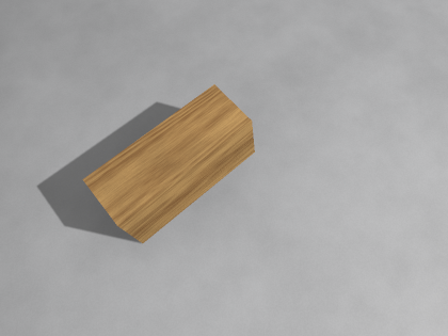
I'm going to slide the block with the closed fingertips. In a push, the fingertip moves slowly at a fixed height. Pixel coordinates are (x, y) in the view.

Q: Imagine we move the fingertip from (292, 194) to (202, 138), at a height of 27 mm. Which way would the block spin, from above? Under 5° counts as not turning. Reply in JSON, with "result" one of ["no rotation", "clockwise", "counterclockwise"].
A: {"result": "counterclockwise"}
